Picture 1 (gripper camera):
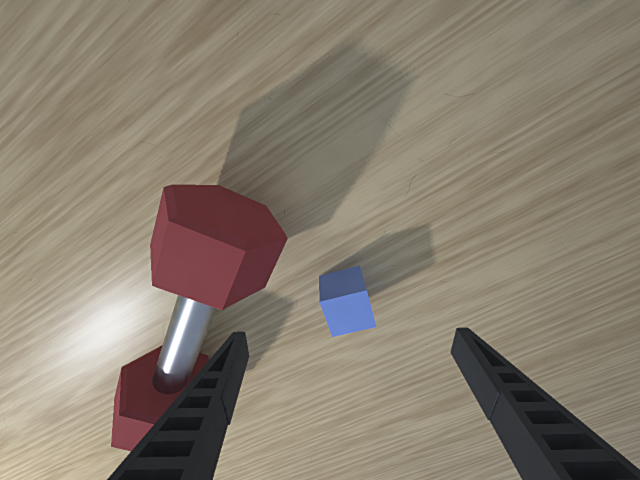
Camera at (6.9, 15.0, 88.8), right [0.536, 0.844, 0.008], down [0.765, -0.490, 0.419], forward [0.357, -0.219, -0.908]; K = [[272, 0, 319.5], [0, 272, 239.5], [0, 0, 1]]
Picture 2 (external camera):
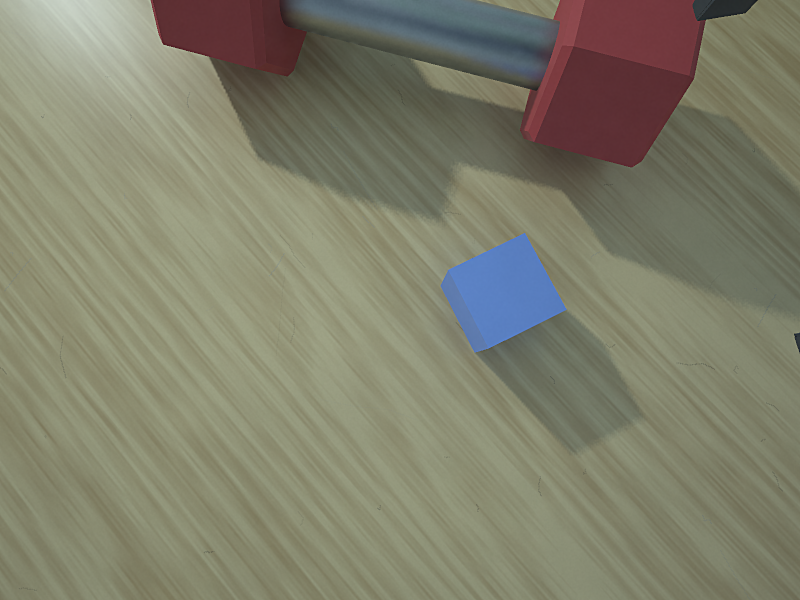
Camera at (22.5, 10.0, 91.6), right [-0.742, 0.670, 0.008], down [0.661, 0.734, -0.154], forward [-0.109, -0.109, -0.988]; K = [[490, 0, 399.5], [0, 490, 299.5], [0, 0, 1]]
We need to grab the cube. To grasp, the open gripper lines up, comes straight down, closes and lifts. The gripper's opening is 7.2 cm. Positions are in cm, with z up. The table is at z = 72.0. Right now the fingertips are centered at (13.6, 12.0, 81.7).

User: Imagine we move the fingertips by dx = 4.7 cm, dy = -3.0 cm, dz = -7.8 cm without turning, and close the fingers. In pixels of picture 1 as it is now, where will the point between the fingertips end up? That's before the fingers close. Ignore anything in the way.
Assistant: (333, 316)

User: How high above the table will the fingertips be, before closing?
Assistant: 1.9 cm

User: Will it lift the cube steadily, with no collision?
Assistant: Yes.
